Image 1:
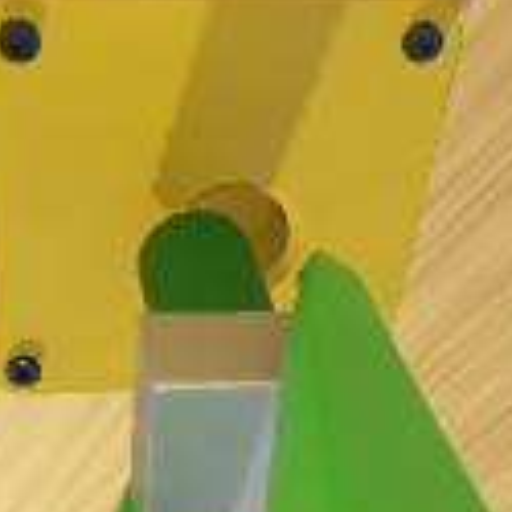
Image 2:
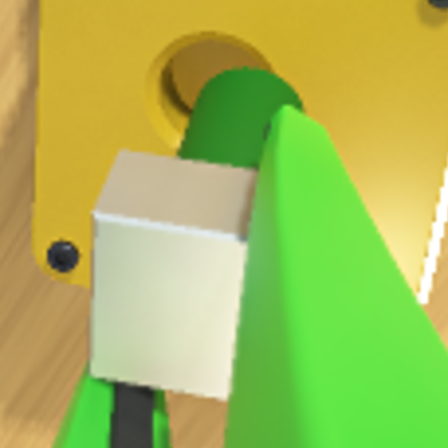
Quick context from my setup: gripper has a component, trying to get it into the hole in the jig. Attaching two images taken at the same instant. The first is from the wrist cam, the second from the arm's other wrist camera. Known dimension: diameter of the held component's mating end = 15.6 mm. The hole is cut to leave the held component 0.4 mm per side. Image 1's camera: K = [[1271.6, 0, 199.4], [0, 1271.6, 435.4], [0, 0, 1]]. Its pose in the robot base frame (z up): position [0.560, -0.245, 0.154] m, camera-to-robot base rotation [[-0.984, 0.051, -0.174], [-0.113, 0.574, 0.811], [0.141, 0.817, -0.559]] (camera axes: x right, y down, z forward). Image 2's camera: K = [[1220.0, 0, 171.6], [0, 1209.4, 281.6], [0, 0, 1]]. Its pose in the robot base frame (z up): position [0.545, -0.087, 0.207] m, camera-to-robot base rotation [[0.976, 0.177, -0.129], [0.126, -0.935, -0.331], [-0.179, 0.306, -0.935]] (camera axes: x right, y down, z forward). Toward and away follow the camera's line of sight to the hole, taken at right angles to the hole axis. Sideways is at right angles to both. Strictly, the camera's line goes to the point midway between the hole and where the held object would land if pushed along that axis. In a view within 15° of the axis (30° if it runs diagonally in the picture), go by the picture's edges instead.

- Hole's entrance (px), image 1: [234, 245]
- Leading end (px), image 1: [195, 262]
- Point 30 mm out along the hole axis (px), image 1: [278, 389]
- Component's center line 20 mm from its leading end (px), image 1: [218, 343]
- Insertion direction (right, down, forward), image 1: [-0.16, -0.69, 0.71]
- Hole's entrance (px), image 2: [211, 98]
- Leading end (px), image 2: [249, 117]
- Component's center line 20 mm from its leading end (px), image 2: [227, 193]
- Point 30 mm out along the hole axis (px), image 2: [169, 186]
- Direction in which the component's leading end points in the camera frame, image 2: [0.19, -0.59, 0.79]
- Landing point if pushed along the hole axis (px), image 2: [253, 106]
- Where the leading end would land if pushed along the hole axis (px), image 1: [190, 244]
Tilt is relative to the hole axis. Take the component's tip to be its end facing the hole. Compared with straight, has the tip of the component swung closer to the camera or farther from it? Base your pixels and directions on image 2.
closer
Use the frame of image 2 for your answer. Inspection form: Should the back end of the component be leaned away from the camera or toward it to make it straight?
The back end should be leaned 6.2° toward the camera.
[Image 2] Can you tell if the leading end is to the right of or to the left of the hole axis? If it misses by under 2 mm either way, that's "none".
Right
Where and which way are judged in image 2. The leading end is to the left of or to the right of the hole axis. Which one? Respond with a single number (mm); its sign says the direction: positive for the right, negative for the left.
6
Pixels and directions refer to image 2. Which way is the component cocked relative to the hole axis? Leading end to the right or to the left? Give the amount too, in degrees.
3.3 degrees left
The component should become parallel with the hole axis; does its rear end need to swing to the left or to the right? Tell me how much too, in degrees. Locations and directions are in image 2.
3.3 degrees left
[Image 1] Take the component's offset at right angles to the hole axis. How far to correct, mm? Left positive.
-6 mm
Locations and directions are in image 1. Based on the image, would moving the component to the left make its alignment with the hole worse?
Yes
